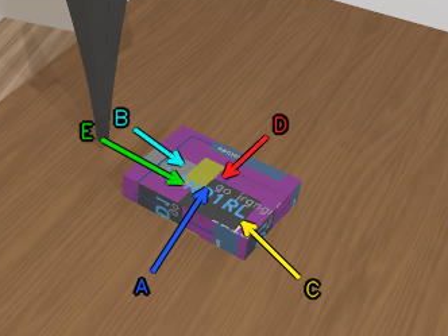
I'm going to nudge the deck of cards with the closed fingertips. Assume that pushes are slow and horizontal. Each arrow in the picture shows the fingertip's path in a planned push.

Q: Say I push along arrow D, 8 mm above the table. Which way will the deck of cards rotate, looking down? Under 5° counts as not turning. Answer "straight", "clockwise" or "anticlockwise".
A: straight
